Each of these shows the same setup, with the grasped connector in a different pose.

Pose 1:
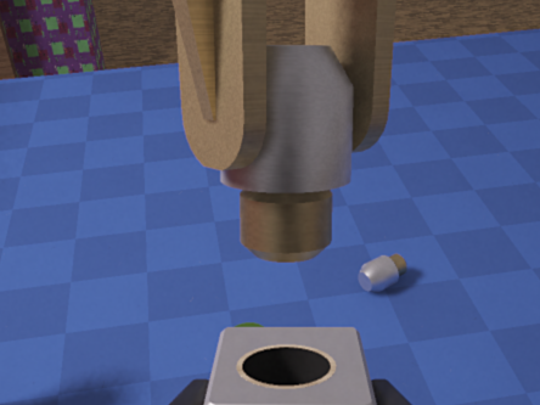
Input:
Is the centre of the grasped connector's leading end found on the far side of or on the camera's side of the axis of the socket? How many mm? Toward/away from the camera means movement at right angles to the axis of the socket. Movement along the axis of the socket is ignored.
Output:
0 mm
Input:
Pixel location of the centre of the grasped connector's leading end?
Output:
(286, 253)
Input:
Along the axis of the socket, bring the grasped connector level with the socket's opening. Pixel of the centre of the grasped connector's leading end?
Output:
(286, 365)
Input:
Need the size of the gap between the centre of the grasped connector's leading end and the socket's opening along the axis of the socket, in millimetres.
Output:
23 mm

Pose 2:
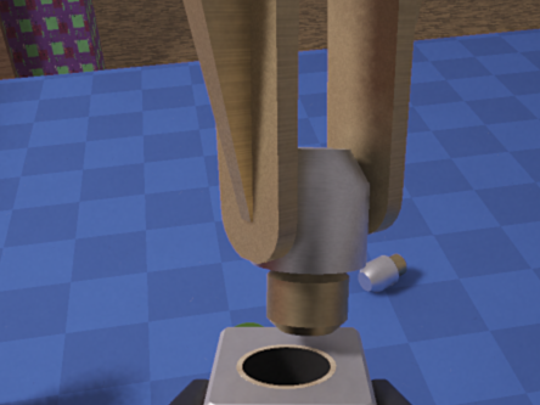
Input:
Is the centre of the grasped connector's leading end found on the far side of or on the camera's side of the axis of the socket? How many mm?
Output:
far side, 10 mm
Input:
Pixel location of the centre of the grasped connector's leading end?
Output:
(306, 328)
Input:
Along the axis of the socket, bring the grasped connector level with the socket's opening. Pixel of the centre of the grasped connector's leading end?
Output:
(306, 344)
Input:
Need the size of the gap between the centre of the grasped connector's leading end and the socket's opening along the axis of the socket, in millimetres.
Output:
4 mm

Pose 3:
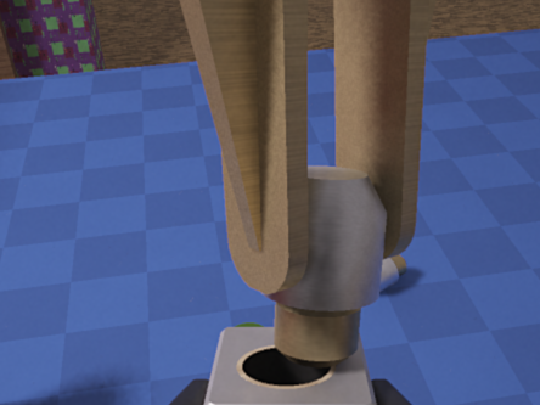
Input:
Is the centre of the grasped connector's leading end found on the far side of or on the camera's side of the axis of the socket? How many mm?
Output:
far side, 4 mm
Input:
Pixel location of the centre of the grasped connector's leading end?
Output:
(314, 355)
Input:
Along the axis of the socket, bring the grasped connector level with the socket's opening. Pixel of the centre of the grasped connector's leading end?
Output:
(314, 357)
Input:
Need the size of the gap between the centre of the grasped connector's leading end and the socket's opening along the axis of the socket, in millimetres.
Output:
0 mm

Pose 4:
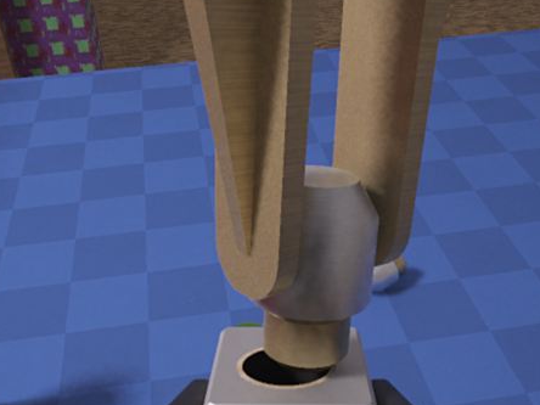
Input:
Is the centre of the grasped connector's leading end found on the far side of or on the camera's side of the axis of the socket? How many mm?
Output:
far side, 2 mm
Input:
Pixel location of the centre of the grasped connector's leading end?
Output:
(304, 357)
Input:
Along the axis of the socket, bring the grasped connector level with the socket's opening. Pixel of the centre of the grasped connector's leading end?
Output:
(304, 361)
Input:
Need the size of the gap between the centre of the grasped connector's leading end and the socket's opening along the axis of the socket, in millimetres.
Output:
1 mm

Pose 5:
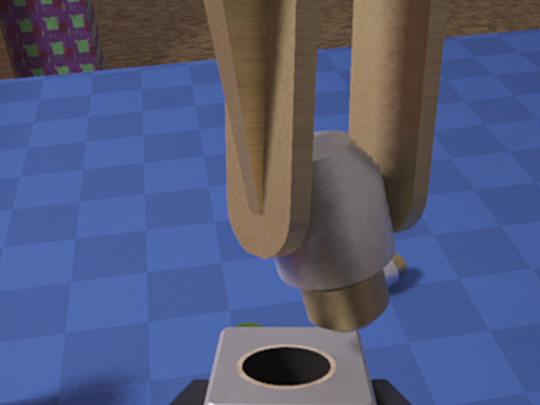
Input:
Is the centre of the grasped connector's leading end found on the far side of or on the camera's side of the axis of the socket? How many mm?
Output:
far side, 9 mm
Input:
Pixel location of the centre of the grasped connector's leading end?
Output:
(350, 315)
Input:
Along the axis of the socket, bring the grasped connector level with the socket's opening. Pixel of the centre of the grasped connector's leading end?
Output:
(349, 348)
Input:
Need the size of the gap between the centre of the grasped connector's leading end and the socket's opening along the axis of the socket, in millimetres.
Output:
7 mm

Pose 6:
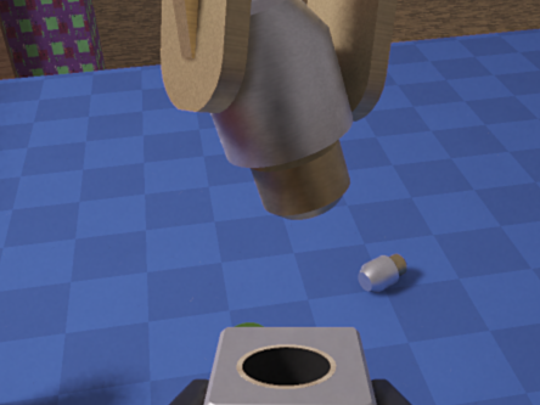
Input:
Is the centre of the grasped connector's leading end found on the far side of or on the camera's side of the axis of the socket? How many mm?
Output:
far side, 4 mm
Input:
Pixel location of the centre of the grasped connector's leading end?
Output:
(310, 203)
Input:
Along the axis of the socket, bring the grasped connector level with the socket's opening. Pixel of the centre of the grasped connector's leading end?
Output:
(308, 356)
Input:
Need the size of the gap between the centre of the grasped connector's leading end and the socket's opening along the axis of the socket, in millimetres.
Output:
32 mm

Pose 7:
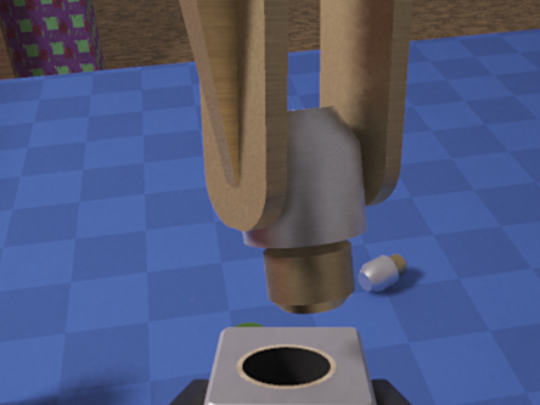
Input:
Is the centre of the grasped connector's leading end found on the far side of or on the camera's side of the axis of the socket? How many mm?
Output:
far side, 2 mm
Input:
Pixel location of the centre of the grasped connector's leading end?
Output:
(312, 304)
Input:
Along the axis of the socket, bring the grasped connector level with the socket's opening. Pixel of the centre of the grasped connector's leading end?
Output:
(312, 361)
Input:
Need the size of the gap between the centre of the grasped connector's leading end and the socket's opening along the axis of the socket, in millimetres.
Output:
12 mm

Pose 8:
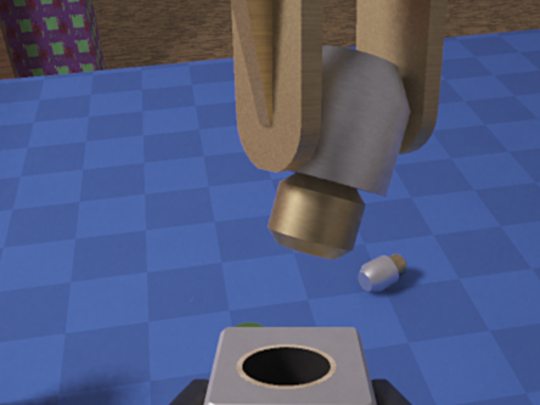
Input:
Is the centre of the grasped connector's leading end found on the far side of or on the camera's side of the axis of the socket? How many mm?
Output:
far side, 4 mm
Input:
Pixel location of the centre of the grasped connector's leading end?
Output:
(306, 251)
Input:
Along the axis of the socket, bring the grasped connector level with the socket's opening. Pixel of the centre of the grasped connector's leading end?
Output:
(306, 357)
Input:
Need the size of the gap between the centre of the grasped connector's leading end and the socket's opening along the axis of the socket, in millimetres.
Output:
23 mm
